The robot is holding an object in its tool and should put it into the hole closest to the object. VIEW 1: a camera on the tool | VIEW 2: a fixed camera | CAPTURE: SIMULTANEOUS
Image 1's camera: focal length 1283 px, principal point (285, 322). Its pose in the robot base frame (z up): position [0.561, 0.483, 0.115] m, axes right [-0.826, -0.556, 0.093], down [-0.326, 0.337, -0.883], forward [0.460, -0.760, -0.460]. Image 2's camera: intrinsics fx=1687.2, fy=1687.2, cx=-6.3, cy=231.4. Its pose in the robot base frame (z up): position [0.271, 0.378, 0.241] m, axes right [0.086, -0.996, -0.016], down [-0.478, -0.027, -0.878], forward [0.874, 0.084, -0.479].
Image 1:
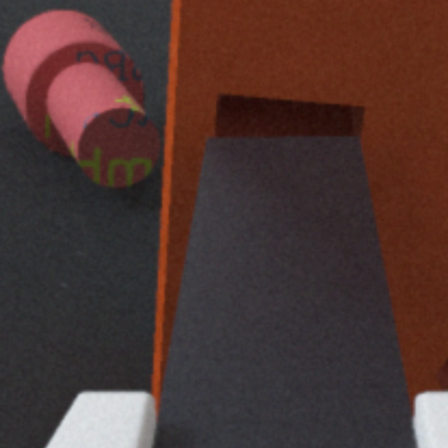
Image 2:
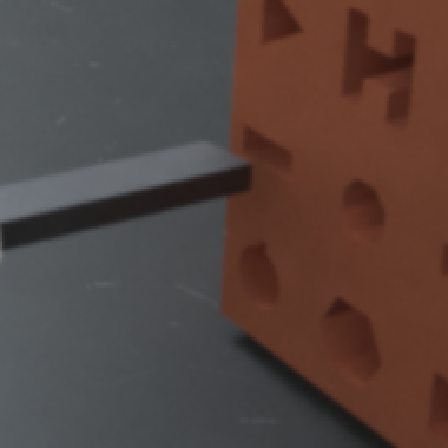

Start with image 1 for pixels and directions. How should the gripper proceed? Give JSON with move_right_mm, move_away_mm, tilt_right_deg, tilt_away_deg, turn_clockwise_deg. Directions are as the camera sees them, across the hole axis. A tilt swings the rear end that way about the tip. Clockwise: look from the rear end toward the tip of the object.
{"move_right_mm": 0.7, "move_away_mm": -0.9, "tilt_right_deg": 0, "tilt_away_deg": 2, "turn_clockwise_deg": 5}
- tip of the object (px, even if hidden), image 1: (283, 161)
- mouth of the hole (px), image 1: (288, 127)
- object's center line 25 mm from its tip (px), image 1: (283, 234)
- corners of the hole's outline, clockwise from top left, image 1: (217, 93), (365, 106), (358, 161), (213, 148)
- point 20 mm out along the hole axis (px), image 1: (289, 183)
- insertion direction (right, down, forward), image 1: [0.00, -0.46, 0.89]
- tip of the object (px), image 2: (231, 164)
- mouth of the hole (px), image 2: (267, 152)
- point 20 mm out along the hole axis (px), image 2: (199, 171)
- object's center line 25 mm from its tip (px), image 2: (145, 184)
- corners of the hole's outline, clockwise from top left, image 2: (244, 124), (292, 153), (290, 181), (242, 151)
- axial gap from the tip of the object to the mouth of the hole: 10.3 mm
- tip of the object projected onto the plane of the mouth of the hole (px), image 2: (265, 155)
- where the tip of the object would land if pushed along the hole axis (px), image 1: (283, 134)
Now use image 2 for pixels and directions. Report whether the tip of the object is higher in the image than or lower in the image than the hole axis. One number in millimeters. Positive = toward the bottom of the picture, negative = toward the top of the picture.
0.5
